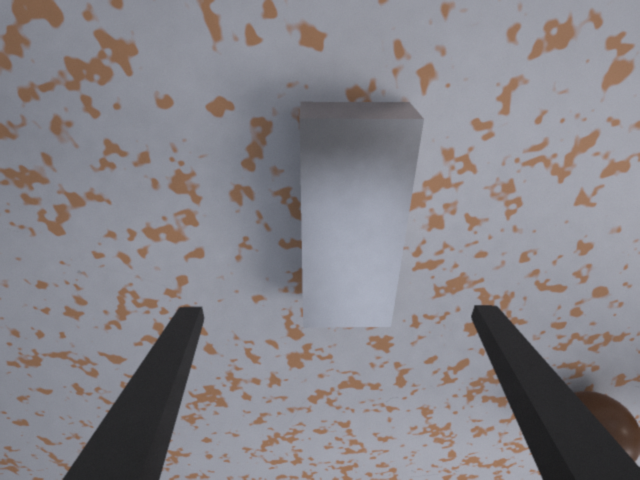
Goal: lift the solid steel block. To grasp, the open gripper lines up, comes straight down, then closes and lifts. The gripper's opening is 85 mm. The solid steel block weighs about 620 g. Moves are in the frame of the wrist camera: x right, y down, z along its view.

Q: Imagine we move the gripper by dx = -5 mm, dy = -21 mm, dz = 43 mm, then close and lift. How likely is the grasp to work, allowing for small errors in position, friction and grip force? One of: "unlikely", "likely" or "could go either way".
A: likely
